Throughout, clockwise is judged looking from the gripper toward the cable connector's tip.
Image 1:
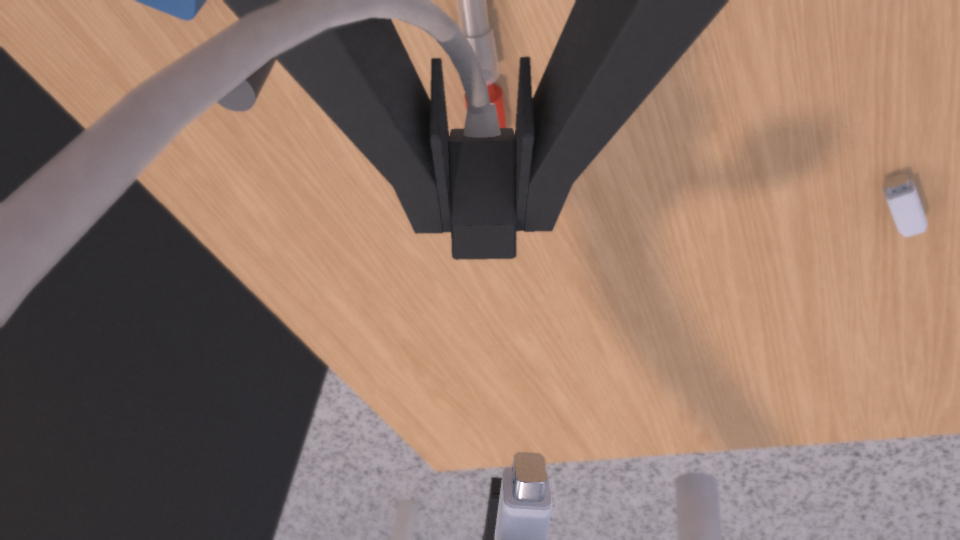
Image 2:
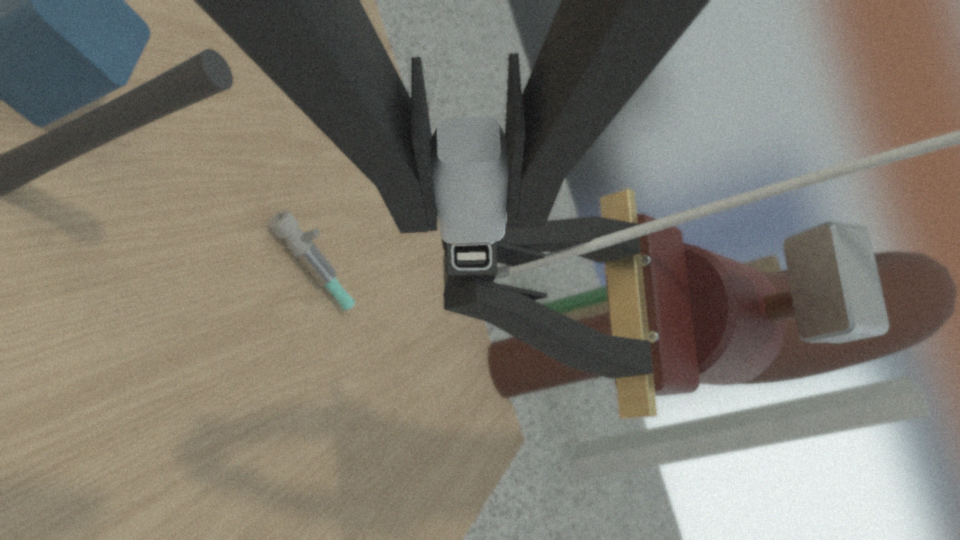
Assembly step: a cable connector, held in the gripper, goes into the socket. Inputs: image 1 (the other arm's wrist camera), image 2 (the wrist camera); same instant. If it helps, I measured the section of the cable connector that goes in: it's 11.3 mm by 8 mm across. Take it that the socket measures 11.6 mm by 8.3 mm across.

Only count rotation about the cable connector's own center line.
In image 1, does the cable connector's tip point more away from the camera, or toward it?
toward

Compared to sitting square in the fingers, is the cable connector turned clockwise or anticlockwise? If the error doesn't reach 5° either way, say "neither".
neither
